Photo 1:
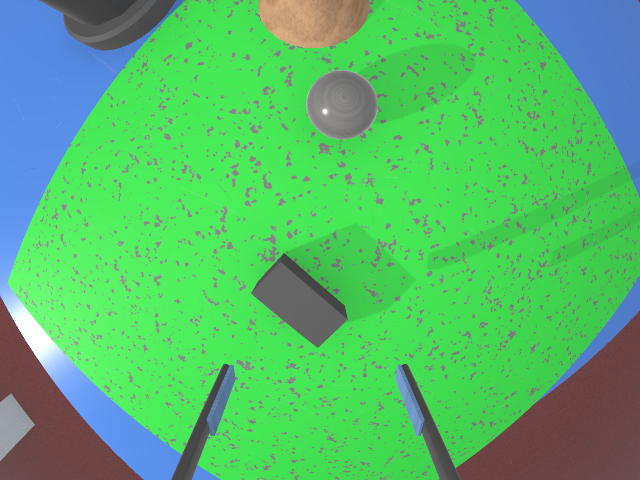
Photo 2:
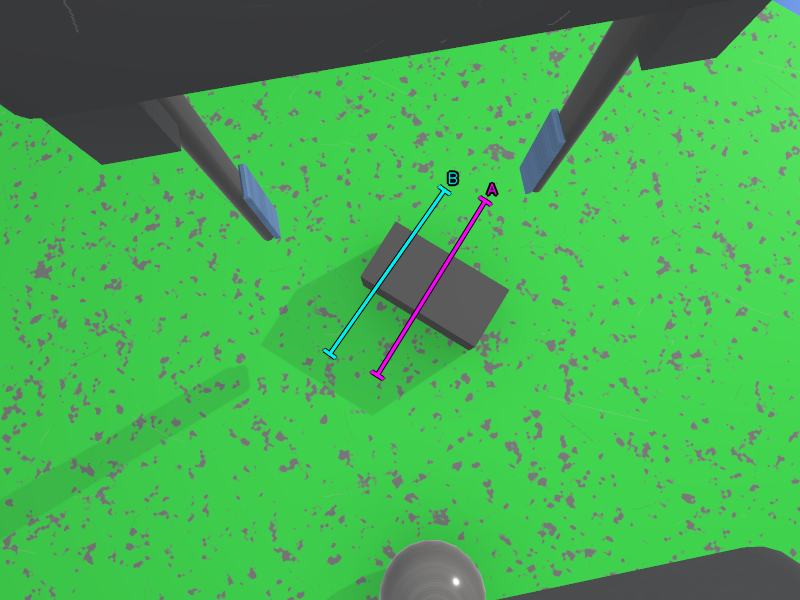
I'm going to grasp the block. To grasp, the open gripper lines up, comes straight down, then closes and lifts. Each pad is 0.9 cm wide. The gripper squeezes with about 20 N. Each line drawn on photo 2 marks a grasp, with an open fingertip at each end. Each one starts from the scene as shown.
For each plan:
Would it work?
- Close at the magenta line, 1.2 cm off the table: Yes
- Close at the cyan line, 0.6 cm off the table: Yes
